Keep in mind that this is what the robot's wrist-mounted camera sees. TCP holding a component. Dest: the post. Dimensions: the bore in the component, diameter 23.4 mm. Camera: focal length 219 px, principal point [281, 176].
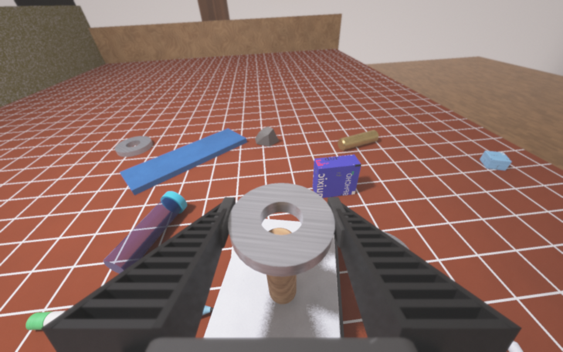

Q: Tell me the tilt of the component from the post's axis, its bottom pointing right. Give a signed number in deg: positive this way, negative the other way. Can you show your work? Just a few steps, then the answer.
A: Bottom at [281, 227]
10 mm back along its center line: [281, 215]
If it were straight, that would be at [280, 215]
The difference has a component of 0.8 px right
At about 1.85 px/mm, that's 0.8 / 1.85 = 0.4 mm
Its tail end leans asin(0.4 / 10) = 2° that way, so its bottom points left
Answer: -2

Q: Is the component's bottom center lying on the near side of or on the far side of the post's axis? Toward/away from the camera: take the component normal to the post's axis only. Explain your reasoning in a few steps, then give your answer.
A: Bottom at [281, 227], post at [278, 239]
Gap along the axis ≈ 1.3 mm
Pushed straight on, it lands at [281, 229]
Its miss has a component of 10.4 px to the far side
Scale that way ≈ 1.48 px/mm
Offset = 10.4 / 1.48 = 7.0 mm
Answer: far side
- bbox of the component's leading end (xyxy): [230, 193, 332, 276]
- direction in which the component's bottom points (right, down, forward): [0.00, 0.78, 0.62]
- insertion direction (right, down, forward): [0.04, 0.78, 0.62]
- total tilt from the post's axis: 2°
